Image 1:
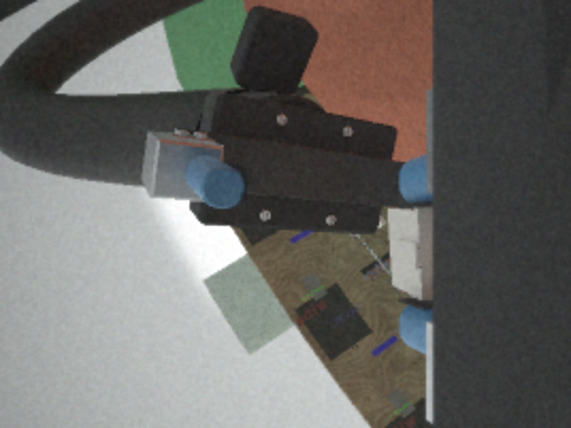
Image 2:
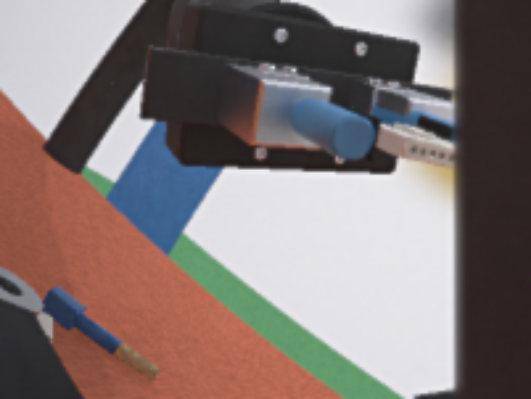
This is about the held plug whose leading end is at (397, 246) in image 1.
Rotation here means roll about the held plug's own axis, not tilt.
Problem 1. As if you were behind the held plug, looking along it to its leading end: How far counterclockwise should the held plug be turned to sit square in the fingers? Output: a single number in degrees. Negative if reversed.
-6
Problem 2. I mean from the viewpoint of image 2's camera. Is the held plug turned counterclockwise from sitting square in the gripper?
no
